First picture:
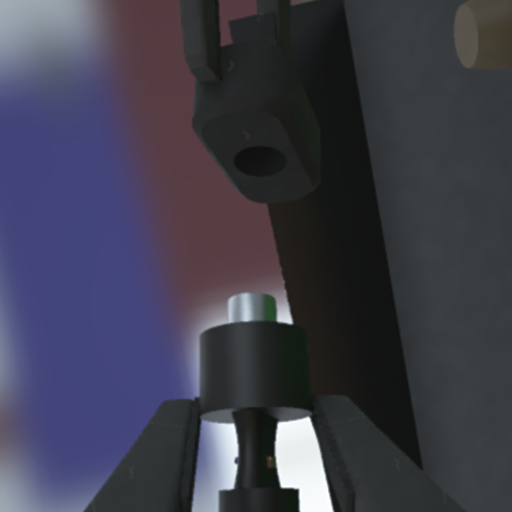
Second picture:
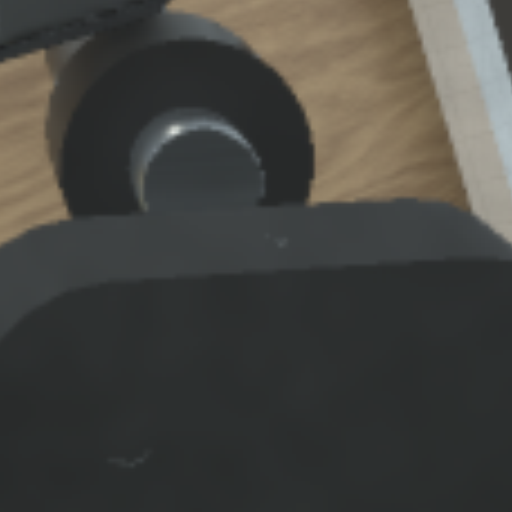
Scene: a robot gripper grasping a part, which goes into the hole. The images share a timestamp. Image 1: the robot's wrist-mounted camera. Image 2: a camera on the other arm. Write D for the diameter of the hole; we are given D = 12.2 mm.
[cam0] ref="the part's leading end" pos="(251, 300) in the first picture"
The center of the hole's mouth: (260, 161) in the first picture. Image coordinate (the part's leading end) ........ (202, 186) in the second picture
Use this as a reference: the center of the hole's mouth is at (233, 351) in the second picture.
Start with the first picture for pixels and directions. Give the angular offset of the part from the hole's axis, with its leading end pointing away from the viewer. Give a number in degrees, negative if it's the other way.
-3
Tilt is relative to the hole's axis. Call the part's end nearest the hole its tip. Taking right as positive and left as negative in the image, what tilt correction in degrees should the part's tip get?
3°
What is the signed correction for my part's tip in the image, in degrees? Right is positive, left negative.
3°
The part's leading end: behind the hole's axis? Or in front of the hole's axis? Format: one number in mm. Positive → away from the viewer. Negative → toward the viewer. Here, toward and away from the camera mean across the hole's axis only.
+5.4
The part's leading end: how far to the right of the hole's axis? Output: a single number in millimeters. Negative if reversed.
-1.1
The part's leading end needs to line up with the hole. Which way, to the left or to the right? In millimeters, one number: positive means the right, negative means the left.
+1.1
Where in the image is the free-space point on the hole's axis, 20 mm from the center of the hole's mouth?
(258, 240)
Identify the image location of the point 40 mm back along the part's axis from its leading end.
(258, 492)
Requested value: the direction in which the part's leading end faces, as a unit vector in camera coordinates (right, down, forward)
[-0.02, -0.95, 0.32]
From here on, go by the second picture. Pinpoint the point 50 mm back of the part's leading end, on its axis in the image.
(133, 81)
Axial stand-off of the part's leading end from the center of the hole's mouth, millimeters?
31.8 mm
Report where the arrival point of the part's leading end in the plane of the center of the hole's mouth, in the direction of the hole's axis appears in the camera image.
(299, 306)
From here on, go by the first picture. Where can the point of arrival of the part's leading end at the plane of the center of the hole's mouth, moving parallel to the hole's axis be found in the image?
(255, 175)
